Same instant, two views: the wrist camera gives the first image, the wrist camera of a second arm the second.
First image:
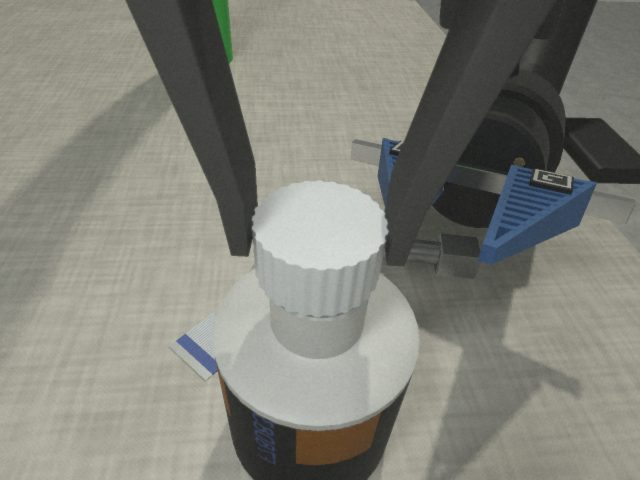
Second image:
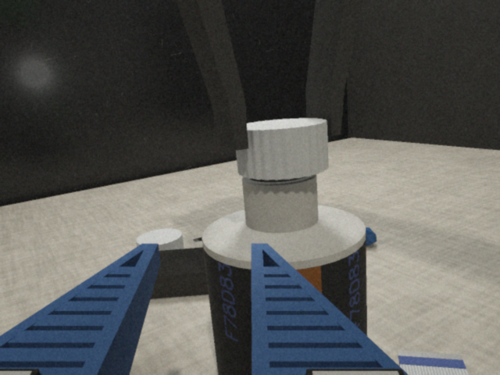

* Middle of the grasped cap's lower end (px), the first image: (317, 267)
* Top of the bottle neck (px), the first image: (320, 277)
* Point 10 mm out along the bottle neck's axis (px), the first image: (321, 254)
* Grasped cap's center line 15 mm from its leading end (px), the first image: (319, 229)
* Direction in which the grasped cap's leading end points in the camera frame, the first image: [-0.05, 0.73, 0.68]
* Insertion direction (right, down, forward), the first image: [-0.05, 0.73, 0.68]
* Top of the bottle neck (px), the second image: (278, 174)
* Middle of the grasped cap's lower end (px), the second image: (282, 169)
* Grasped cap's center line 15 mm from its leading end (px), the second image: (280, 132)
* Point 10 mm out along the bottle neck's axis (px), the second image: (277, 150)
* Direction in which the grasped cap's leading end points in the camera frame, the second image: [0.08, 0.97, 0.25]
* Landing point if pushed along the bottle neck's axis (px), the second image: (283, 175)
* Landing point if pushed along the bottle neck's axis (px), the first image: (317, 273)
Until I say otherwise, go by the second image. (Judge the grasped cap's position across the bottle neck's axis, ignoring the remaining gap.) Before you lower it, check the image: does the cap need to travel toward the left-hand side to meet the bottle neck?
Yes
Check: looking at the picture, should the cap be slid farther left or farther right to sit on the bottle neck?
Farther left
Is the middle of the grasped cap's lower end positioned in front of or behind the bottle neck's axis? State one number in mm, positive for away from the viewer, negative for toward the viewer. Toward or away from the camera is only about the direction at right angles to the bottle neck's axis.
-1.2
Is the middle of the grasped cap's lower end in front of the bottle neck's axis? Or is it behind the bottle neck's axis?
In front
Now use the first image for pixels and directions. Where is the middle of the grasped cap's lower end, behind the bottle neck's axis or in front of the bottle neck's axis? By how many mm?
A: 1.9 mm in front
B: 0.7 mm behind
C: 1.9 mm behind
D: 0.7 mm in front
C
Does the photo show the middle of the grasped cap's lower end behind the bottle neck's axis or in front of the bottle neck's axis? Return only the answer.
Behind
